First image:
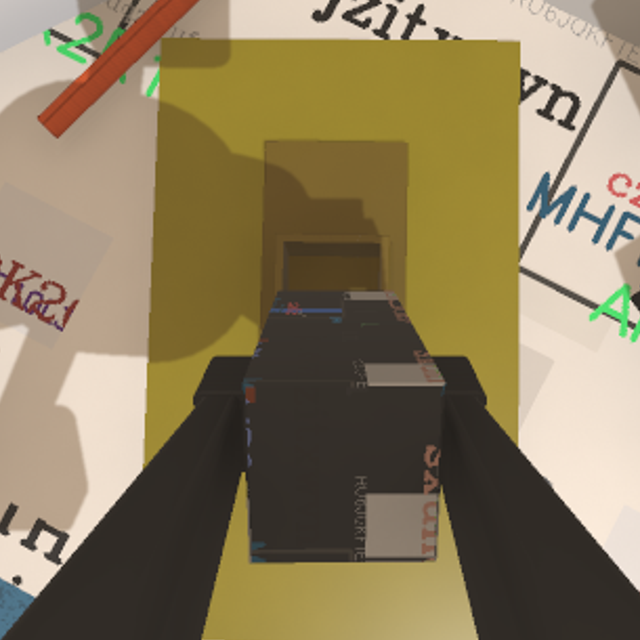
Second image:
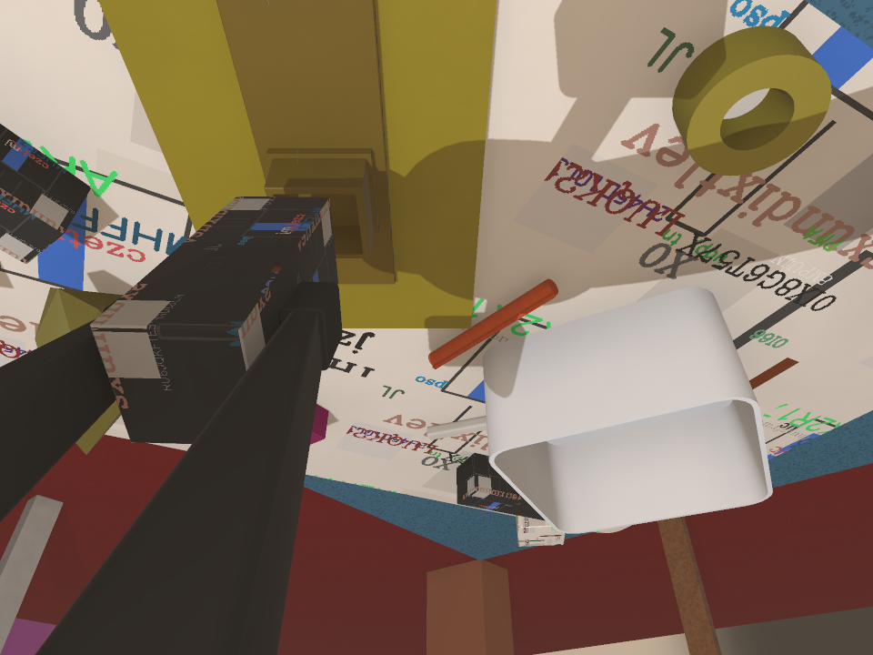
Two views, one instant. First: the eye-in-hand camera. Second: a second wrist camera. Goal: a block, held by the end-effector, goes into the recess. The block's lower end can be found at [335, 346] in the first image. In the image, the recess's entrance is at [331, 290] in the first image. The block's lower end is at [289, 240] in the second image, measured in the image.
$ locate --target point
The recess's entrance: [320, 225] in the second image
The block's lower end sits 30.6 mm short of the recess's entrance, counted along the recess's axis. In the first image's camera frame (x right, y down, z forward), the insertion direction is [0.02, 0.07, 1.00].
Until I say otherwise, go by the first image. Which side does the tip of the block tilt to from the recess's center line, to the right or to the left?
Left
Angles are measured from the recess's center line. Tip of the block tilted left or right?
Left
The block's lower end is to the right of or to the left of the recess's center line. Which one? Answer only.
Right
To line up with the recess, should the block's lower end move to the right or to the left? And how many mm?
2 mm left
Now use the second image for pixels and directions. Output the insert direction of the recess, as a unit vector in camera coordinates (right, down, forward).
[0.00, -0.78, 0.63]
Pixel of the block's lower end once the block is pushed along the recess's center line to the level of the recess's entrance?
[303, 180]
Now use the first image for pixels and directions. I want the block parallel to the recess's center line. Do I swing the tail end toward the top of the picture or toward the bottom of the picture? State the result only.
Up
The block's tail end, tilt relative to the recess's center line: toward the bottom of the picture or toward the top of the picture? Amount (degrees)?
21° down
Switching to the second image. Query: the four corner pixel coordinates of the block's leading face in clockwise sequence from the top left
[239, 197], [328, 198], [337, 280], [253, 279]
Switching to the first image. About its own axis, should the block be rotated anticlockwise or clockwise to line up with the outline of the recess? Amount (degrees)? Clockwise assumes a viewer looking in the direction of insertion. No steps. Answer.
1° clockwise
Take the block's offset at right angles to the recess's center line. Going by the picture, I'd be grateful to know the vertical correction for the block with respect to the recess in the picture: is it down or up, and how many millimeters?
Up, 21 mm
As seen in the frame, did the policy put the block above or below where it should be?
Below
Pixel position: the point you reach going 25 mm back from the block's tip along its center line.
[337, 373]
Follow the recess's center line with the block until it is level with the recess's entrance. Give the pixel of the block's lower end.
[338, 359]
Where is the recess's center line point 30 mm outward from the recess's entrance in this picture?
[326, 266]
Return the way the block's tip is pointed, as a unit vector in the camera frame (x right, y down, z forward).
[-0.02, -0.29, 0.96]
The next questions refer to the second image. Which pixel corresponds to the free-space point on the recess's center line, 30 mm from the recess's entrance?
[309, 284]
